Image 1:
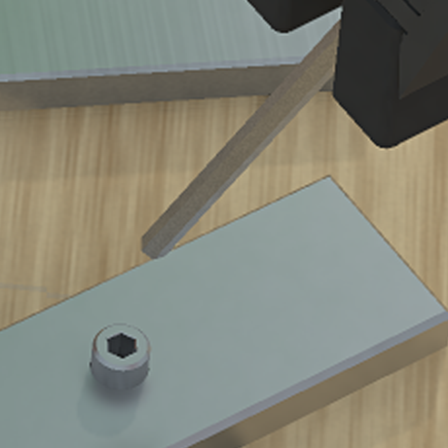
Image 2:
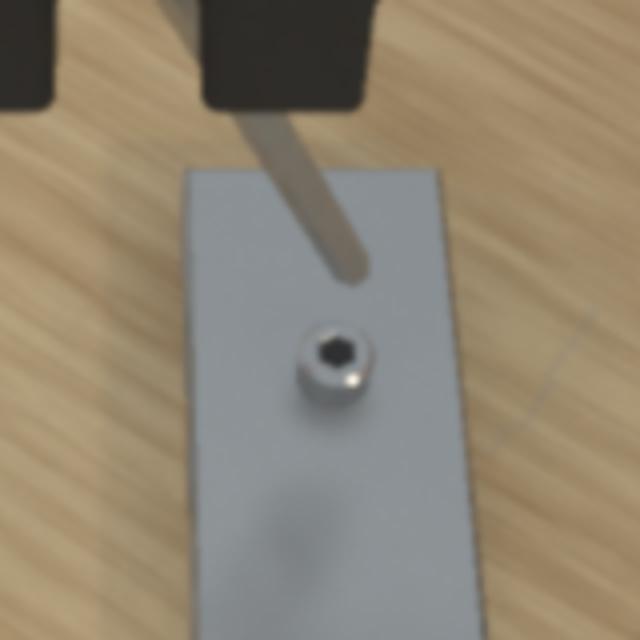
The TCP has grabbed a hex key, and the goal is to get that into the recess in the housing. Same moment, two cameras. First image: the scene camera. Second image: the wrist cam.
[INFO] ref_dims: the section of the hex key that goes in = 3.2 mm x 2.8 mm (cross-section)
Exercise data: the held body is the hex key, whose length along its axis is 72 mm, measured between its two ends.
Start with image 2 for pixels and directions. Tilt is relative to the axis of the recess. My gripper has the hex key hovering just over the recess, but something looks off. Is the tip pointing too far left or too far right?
Too far right.
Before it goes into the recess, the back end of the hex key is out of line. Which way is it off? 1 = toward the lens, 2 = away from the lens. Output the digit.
1
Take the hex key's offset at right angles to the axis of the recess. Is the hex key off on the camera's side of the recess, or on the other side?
the camera's side
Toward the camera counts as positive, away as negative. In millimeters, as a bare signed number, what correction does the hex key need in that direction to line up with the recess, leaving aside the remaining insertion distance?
-2
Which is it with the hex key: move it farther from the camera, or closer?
Move it farther from the camera, 2 mm.
